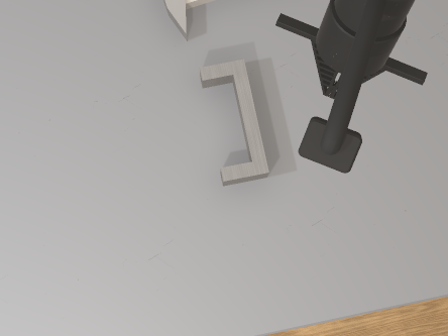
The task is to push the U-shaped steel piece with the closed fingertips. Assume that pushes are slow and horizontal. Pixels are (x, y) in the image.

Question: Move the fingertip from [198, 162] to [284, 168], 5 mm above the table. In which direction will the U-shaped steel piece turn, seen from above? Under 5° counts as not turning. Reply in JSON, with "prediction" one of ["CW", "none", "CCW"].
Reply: {"prediction": "CCW"}
